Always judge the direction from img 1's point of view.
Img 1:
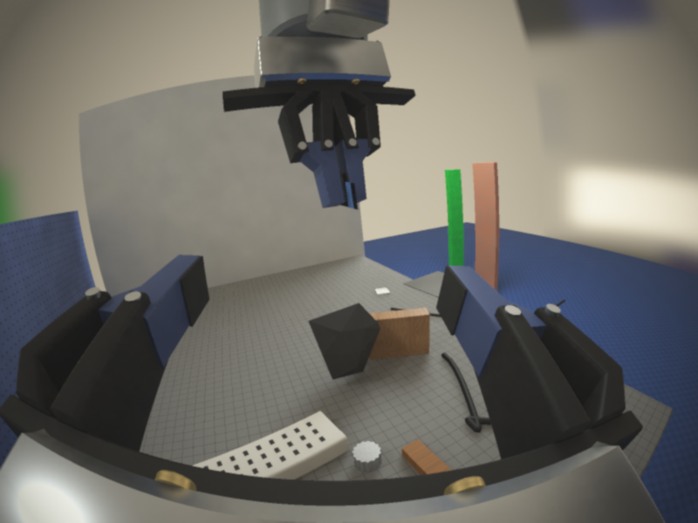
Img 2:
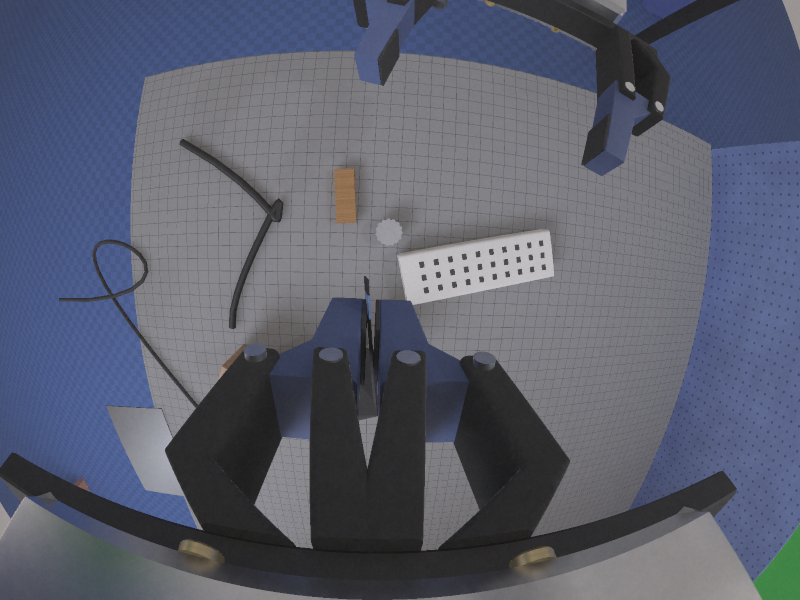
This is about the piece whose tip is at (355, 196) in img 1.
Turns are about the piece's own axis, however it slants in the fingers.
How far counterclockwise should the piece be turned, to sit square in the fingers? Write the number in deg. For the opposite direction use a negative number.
-4

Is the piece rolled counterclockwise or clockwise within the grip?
Counterclockwise

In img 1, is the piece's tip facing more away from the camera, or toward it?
Toward
